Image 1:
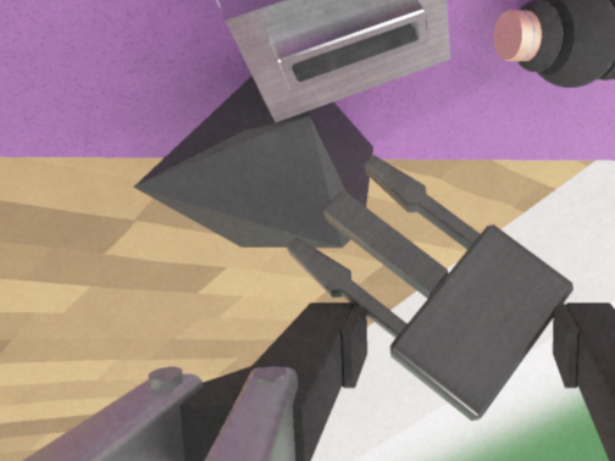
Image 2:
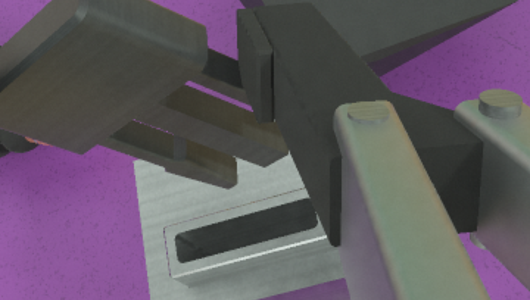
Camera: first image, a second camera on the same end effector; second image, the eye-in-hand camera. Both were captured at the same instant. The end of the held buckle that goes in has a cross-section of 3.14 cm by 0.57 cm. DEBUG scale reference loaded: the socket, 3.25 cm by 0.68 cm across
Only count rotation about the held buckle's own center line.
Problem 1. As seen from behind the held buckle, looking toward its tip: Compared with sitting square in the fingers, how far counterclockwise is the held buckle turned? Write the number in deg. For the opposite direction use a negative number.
-9.7
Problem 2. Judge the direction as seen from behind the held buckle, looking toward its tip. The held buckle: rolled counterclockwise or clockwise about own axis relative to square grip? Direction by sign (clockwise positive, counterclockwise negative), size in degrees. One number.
+9.7
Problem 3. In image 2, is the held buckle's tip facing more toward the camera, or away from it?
away
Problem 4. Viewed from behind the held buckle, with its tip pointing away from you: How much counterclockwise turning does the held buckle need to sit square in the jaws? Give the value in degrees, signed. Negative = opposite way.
+9.7
